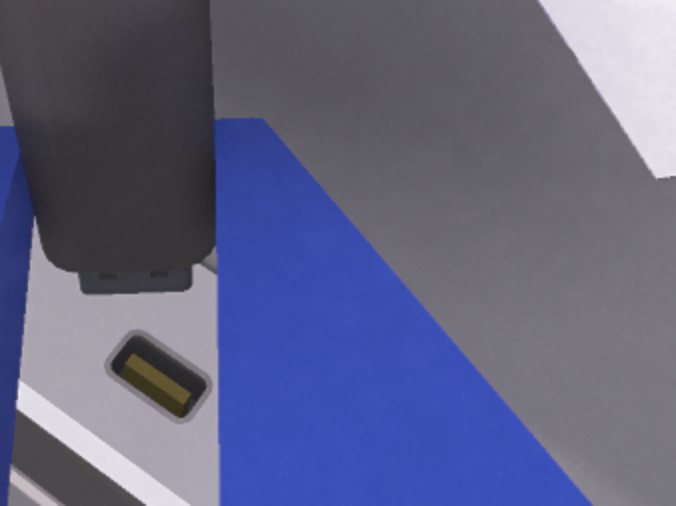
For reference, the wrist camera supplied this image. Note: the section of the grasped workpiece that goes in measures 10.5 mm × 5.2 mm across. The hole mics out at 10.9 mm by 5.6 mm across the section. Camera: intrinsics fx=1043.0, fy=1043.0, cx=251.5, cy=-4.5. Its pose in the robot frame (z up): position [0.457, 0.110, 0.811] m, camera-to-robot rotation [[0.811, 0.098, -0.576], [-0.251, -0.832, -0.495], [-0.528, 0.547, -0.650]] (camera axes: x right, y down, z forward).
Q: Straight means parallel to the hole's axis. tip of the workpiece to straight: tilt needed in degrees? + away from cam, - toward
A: +4°

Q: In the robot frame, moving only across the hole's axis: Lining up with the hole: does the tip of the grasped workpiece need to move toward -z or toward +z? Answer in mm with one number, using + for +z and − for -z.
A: -4.8

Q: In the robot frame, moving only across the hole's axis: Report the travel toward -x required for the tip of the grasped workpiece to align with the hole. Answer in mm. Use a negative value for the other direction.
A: -1.4

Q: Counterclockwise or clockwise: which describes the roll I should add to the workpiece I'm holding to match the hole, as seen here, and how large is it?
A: Clockwise, 34°.

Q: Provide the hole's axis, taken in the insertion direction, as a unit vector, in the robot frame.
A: [-0.45, -0.90, 0.00]

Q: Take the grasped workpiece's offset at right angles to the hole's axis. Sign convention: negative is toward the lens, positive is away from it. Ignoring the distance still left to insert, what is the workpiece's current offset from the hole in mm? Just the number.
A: -3.4

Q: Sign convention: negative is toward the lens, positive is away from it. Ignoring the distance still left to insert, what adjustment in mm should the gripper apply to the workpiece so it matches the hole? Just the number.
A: 3.4

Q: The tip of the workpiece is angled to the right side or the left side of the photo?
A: It is angled to the right side.
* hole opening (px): (158, 375)
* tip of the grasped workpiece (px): (137, 271)
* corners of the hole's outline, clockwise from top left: (135, 331), (210, 383), (183, 422), (106, 367)
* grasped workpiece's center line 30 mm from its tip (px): (106, 38)
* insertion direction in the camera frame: [-0.14, 0.70, 0.70]
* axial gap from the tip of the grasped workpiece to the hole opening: 28.4 mm
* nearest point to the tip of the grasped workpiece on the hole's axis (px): (180, 245)
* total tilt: 9°
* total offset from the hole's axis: 5.0 mm
